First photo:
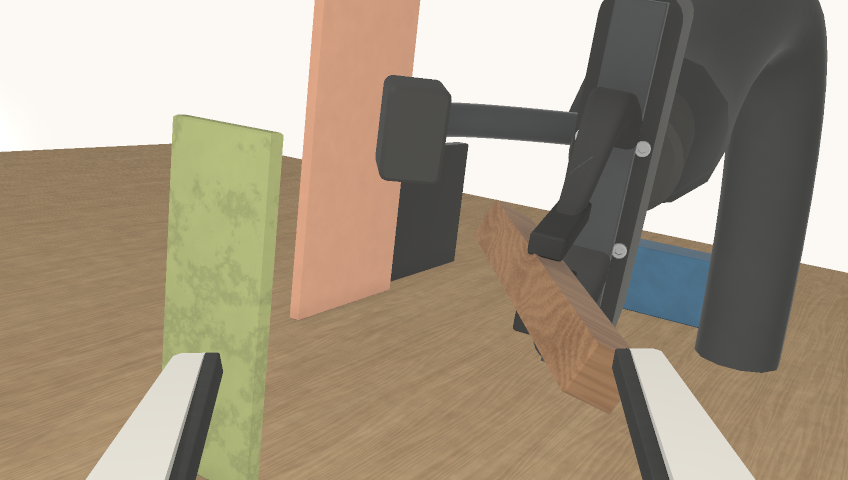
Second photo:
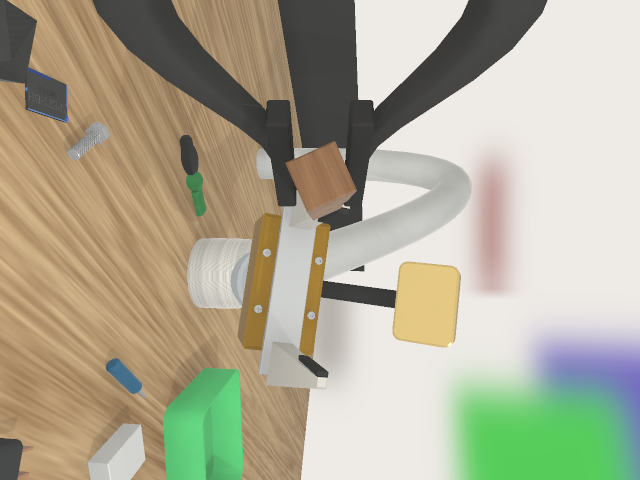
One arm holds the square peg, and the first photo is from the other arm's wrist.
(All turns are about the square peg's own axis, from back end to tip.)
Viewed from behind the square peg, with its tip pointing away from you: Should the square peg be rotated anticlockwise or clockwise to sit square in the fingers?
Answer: clockwise
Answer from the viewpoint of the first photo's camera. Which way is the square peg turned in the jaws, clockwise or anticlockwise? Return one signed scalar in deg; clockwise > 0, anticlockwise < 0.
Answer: 24
